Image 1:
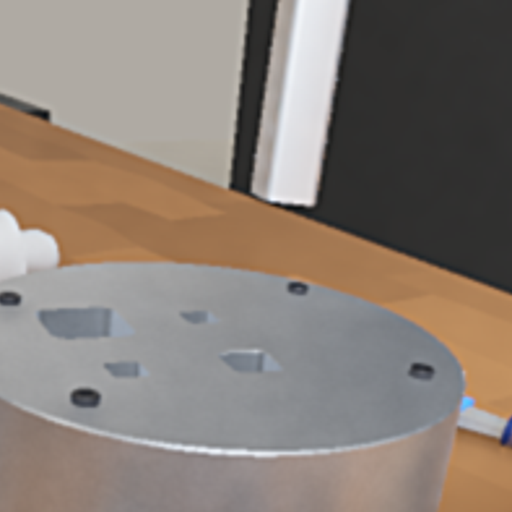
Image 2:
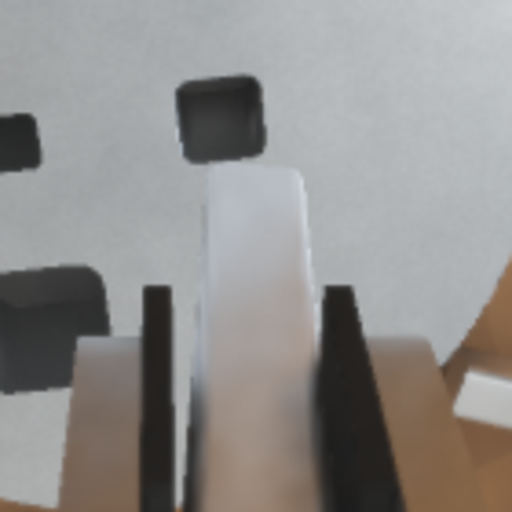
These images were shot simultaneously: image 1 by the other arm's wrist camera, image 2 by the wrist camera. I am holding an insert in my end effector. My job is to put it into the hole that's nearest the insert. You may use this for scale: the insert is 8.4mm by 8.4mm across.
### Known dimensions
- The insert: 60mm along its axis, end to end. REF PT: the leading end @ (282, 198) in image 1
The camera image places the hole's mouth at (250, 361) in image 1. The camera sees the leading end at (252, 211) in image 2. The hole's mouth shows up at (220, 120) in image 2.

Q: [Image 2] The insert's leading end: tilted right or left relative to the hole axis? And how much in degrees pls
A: right, 3°
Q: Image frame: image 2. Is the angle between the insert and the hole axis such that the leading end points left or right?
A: right
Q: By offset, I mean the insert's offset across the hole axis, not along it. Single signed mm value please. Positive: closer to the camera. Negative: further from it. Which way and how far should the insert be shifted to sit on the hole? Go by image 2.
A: -1
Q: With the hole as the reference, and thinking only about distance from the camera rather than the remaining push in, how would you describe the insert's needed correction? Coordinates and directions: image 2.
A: Further from the camera
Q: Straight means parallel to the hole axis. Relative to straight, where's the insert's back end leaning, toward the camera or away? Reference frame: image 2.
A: It's leaning toward the camera.
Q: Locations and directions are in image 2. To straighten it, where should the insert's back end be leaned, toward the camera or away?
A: It should be leaned away from the camera.
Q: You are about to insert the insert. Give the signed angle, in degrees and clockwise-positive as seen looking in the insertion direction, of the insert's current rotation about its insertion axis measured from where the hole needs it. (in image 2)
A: +10°
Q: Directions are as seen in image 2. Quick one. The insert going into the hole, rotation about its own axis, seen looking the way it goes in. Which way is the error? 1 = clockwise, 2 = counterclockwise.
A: 1
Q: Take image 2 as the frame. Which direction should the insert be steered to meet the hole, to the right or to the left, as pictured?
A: It should be steered to the left.
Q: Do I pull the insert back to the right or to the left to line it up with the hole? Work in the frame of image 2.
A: left
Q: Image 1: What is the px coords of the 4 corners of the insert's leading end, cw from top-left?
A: (248, 190), (299, 196), (317, 205), (264, 200)
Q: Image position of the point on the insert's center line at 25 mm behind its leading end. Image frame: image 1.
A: (310, 19)
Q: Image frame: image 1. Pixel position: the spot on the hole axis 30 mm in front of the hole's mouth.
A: (273, 175)
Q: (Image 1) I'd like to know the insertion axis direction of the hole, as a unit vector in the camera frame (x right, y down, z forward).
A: [-0.11, 0.88, 0.46]
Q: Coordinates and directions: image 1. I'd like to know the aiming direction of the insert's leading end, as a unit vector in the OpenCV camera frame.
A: [-0.14, 0.91, 0.39]
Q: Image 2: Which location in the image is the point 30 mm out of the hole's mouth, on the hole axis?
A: (238, 241)
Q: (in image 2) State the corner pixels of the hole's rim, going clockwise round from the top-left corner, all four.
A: (173, 83), (259, 73), (267, 155), (182, 165)
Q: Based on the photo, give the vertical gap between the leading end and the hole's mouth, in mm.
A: 27 mm
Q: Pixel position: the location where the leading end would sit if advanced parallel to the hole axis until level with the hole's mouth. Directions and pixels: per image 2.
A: (234, 106)
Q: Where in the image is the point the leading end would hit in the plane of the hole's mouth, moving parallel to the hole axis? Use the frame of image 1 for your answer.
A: (261, 364)
